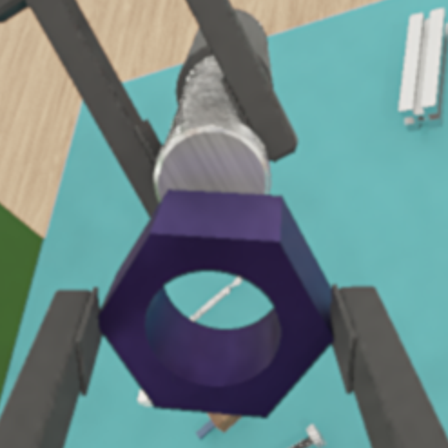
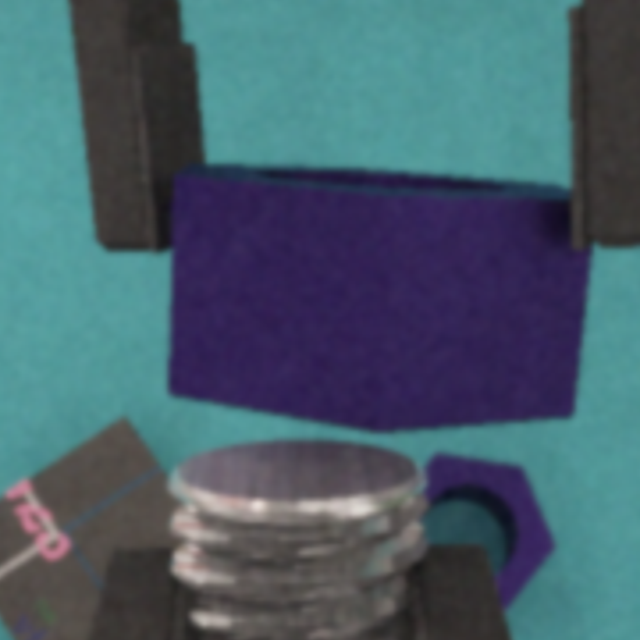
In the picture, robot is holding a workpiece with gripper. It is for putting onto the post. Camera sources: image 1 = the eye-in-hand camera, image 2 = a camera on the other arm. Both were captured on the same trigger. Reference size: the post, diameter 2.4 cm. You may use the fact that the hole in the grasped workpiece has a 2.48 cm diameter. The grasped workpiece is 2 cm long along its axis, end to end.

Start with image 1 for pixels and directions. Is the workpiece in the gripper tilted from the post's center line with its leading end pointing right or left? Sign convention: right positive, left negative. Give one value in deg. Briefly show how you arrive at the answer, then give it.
Leading end at x=222, y=277
20 mm back along its center line: x=212, y=330
If it were straight, that would be at x=218, y=326
The difference has a component of 6.0 px left
At about 5.47 px/mm, that's 6.0 / 5.47 = 1.1 mm
Its rear end leans asin(1.1 / 20) = 3° that way, so its leading end points right
Answer: 3

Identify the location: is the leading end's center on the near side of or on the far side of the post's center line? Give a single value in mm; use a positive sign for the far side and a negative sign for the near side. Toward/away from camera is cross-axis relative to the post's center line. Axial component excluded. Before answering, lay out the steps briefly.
Image 1: leading end at x=222, y=277, post at x=211, y=184
Image 2: leading end at x=364, y=384, post at x=297, y=468
Let g be the gap along the axis, d the offset away from image 1's camera, and s the offset to the right in image 1
s ≈ 4.1 mm
In image 1 it looks 18.6 mm out along the axis: 0.33 g + 0.94 d - 0.04 s = 18.6
In image 2 it looks 8.4 mm out along the axis: 0.97 g + 0.22 d + 0.15 s = 8.4
Solving: g = 3.8 mm, d = 18.6 mm
Answer: 18.6

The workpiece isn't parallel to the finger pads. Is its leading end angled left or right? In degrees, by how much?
6° right

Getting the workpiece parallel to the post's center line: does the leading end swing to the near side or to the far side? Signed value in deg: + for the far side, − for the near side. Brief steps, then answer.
If it were straight, the workpiece would be seen about 27° from end-on
It's seen about 29° from end-on
Its rear end leans 29 - 27 = 2° to the far side, so its leading end points to the near side
Answer: 2

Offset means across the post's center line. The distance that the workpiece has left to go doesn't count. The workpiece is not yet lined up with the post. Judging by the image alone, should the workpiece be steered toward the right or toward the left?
Toward the left

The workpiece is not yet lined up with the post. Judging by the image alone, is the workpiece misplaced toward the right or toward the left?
Toward the right
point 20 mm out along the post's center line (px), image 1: x=206, y=222
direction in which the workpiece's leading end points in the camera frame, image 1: [0.14, -0.48, 0.86]
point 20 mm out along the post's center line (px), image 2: x=294, y=245
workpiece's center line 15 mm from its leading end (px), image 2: x=375, y=235
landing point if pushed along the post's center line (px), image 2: x=364, y=421
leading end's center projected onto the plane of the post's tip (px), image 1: x=222, y=269

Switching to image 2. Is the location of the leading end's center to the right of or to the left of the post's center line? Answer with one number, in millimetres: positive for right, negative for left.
6.5

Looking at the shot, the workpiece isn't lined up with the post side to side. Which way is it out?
Right
